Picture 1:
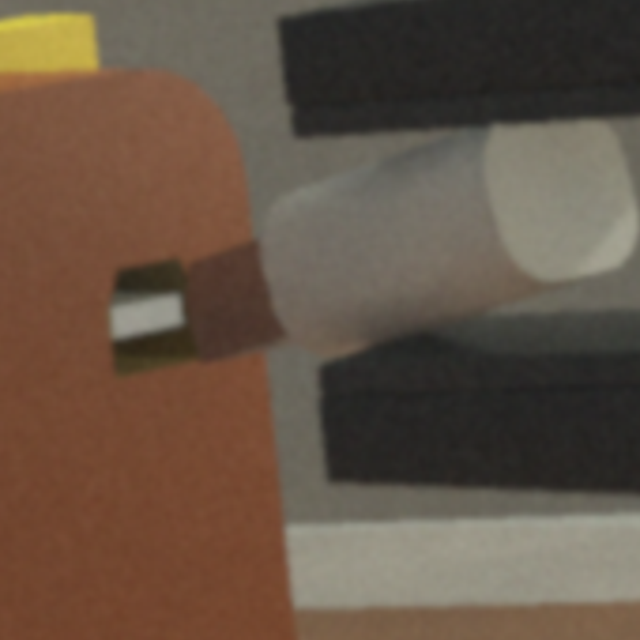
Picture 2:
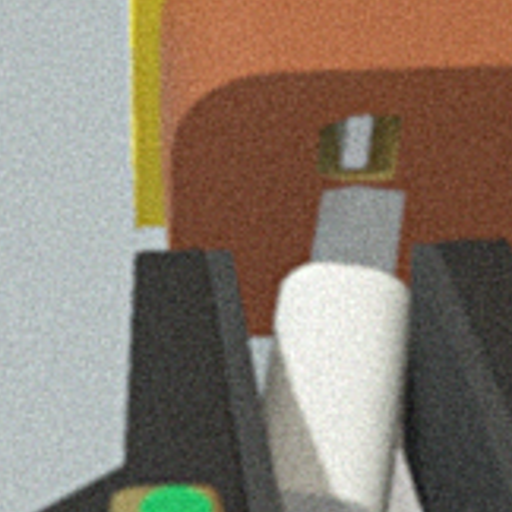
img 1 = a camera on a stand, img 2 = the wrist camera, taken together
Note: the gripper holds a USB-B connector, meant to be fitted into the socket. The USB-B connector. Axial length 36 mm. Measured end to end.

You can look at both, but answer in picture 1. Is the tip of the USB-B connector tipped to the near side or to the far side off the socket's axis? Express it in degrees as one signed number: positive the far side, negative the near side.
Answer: 2
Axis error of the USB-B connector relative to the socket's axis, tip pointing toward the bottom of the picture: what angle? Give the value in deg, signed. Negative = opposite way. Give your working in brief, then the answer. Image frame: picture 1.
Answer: Tip at [229, 307]
30 mm back along its center line: [500, 213]
If it were straight, that would be at [518, 316]
The difference has a component of 101.8 px toward the top of the picture
At about 14.99 px/mm, that's 101.8 / 14.99 = 6.8 mm
Its back end leans asin(6.8 / 30) = 13° that way, so its tip points toward the bottom of the picture
Answer: 13
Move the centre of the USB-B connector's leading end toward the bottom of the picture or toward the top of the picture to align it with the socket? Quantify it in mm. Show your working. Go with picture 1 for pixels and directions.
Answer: Tip at [229, 307], socket at [154, 316]
Gap along the axis ≈ 8.8 mm
Pushed straight in, it lands at [151, 304]
Its miss has a component of 11.4 px toward the top of the picture
Scale that way ≈ 13.79 px/mm
Offset = 11.4 / 13.79 = 0.8 mm
Answer: Down, 0.8 mm
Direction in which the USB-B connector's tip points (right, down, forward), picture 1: [-0.58, 0.18, 0.80]
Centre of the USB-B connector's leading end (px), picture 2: [360, 216]
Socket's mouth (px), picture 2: [358, 148]
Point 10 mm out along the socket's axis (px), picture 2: [371, 224]
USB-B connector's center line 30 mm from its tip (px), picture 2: [321, 475]
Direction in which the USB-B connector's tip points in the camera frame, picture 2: [0.16, -0.77, 0.62]
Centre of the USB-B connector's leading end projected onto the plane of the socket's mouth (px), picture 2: [349, 149]
